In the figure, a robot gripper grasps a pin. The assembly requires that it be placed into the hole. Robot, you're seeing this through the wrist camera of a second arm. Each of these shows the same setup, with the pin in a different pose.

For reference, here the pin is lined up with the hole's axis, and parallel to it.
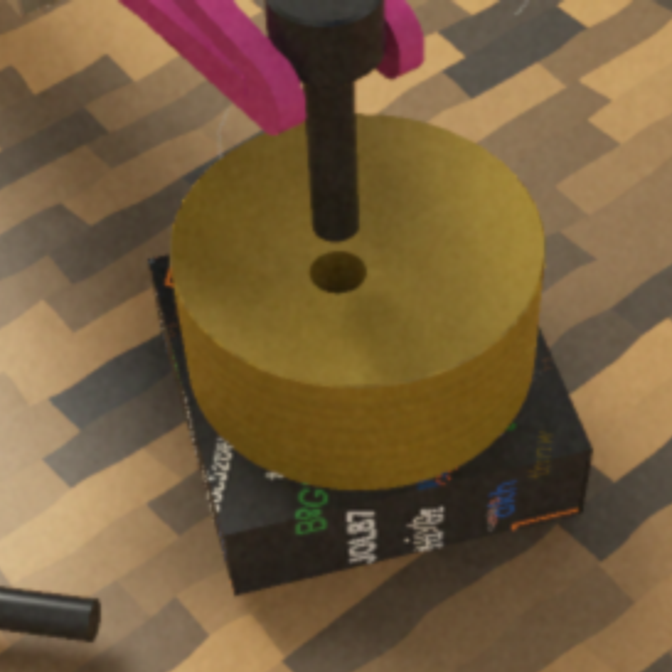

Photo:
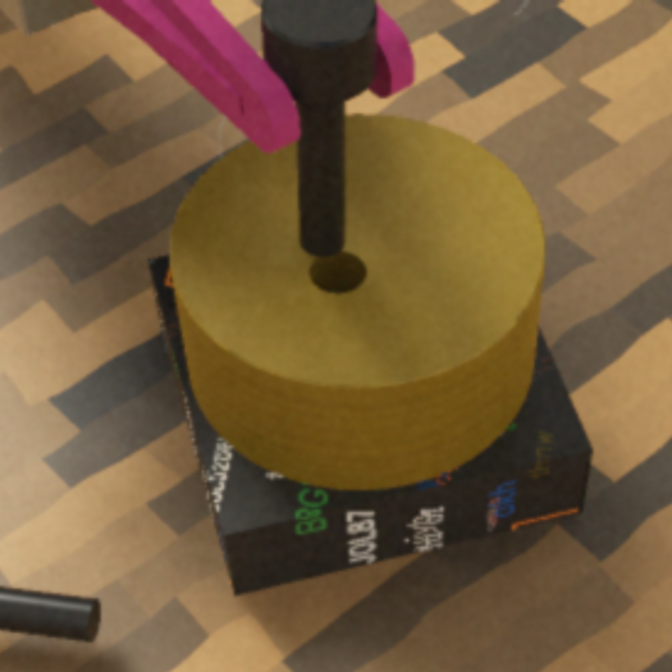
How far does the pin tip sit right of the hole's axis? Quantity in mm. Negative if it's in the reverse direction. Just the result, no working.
-2.2

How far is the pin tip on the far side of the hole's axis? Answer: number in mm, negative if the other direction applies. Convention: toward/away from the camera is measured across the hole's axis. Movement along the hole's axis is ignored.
4.1

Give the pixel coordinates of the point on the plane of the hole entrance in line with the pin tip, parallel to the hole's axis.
(323, 254)

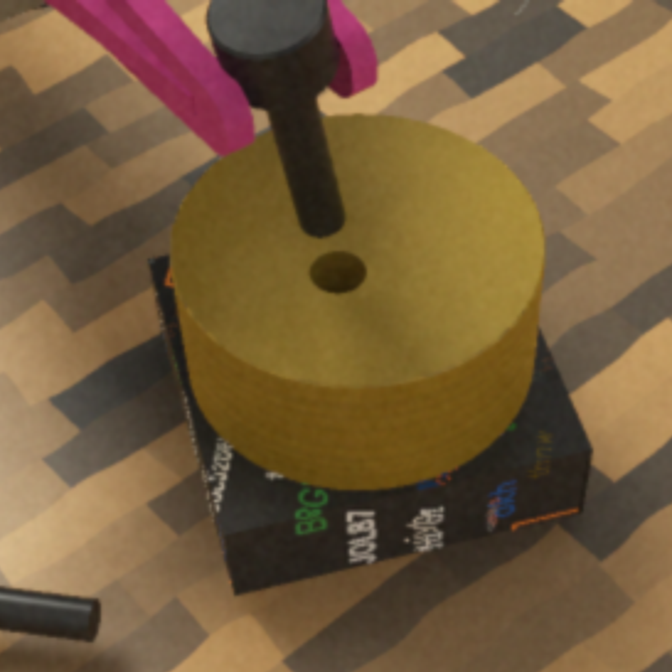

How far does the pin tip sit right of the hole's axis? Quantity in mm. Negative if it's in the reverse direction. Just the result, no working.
-2.0

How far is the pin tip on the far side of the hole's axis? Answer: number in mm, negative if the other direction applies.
0.6

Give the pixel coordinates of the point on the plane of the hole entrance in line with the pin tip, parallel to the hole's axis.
(325, 270)

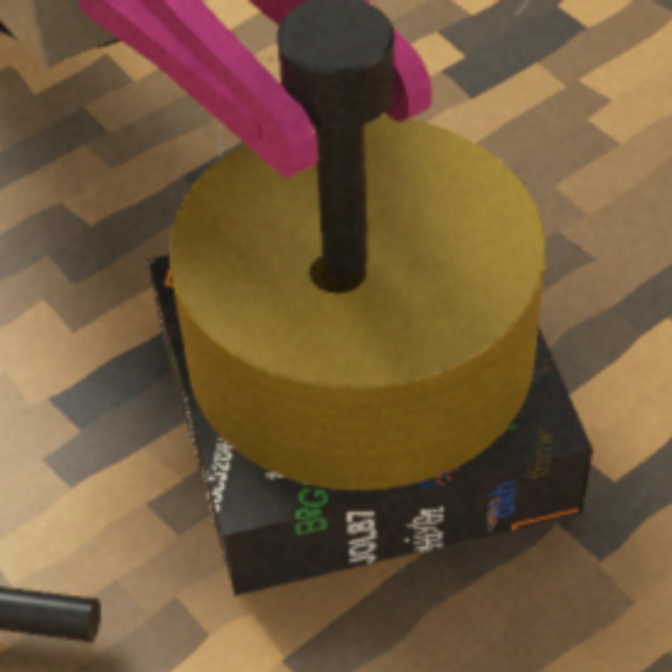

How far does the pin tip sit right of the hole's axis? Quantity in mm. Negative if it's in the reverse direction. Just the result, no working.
1.2

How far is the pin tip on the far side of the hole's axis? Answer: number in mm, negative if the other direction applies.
1.7

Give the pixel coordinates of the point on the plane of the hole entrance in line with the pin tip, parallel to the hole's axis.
(345, 263)

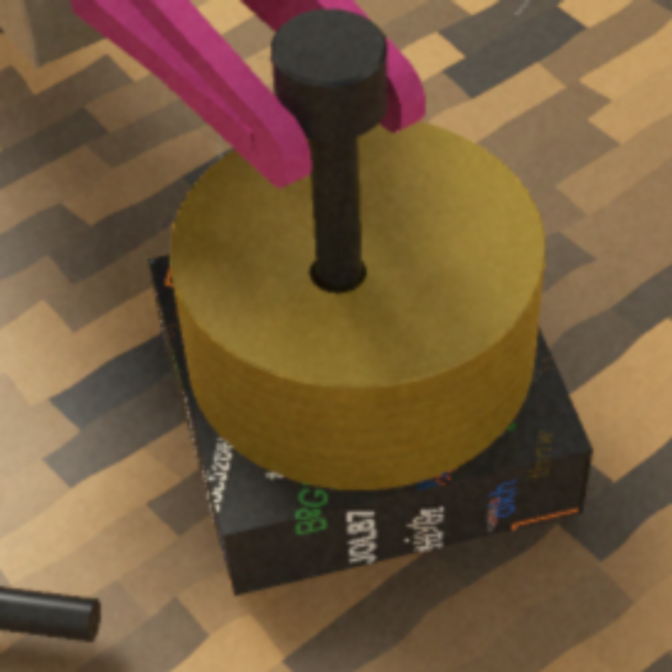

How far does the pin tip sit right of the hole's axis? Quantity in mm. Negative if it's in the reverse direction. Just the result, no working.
0.3

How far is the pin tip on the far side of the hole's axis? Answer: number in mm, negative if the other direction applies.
0.7

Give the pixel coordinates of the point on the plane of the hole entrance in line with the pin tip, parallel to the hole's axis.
(339, 268)
